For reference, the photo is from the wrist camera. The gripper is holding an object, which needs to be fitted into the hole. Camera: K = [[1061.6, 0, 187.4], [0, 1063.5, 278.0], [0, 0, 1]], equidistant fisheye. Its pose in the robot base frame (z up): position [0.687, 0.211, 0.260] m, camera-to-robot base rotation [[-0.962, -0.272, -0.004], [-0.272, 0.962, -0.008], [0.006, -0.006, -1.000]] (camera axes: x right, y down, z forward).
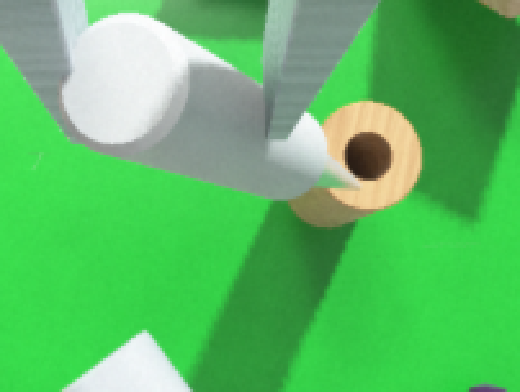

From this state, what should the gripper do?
Tilt the object's tail end 21° to the right, pivoting on its leading end. Shift the object 3.0 mm to the right and 6.4 mm toward the top of the picture. Then push it straight in.
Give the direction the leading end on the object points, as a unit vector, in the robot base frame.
[-0.34, -0.10, -0.93]
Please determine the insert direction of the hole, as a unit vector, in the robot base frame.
[0.00, 0.00, -1.00]
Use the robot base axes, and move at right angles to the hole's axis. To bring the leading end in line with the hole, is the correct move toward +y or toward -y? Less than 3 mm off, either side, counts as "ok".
-y
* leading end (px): x=357, y=186
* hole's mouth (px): x=368, y=156
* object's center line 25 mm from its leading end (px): x=328, y=173
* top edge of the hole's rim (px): x=367, y=131
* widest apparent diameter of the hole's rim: 50 px
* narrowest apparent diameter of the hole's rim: 49 px
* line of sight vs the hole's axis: 12°
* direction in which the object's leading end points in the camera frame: [0.35, 0.00, 0.94]
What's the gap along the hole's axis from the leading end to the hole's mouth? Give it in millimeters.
Unclear from nearly end-on: probably 0 to 22 mm. A look from the side would settle it.
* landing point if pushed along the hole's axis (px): x=353, y=189
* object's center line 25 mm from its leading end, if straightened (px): x=382, y=172
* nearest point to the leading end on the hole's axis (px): x=372, y=152
